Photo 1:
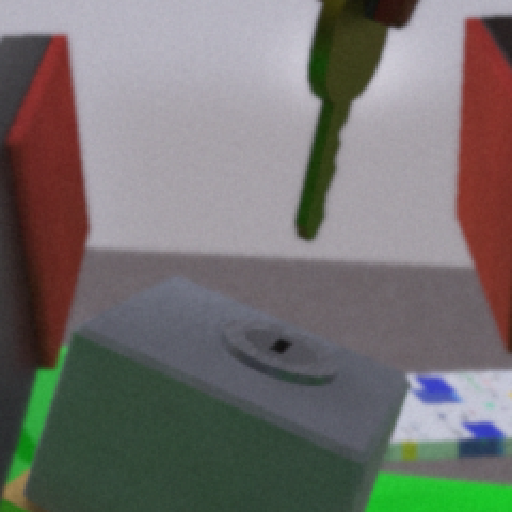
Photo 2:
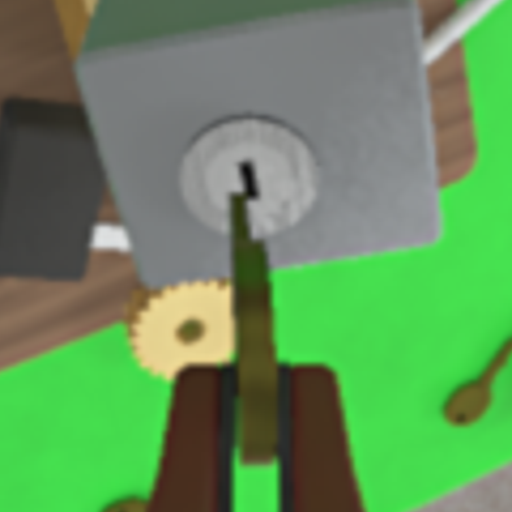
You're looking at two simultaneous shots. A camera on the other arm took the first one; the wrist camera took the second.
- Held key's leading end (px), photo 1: (305,238)
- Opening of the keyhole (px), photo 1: (280,346)
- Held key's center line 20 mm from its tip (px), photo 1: (334,114)
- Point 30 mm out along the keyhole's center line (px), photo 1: (339,175)
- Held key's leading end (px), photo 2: (236,206)
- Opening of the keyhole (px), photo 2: (249,180)
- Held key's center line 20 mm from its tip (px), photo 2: (245,288)
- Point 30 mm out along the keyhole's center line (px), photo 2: (252,314)
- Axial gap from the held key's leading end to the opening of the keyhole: 0.0208 m
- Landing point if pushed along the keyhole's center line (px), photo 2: (236,123)
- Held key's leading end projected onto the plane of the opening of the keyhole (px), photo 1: (264,361)
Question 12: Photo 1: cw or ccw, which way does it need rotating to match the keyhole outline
ccw
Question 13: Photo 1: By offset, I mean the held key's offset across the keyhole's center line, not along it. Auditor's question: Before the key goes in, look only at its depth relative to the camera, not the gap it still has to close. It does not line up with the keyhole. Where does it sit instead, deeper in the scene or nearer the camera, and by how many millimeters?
Nearer the camera, 9.4 mm
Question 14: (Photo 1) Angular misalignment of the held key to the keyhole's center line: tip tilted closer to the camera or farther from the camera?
Farther
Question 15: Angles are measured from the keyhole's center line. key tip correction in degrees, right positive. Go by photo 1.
-5
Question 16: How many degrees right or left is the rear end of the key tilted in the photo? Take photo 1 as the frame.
5° left.
